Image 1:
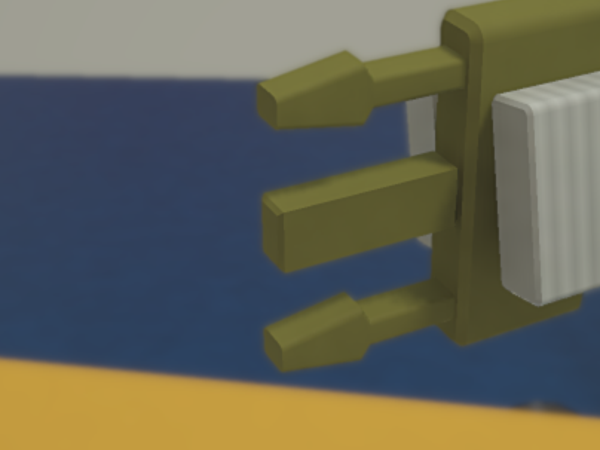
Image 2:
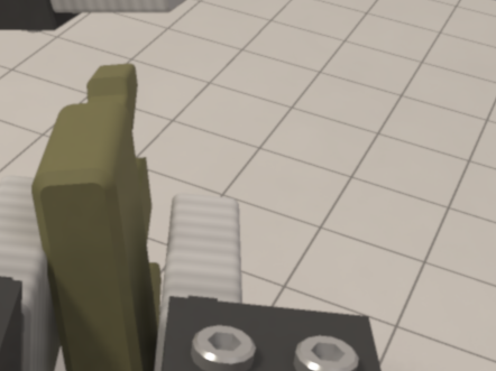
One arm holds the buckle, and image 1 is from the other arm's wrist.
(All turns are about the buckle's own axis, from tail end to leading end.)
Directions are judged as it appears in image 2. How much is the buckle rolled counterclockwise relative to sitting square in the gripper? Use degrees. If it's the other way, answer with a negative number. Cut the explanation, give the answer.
11
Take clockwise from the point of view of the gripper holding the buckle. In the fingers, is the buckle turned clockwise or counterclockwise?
counterclockwise
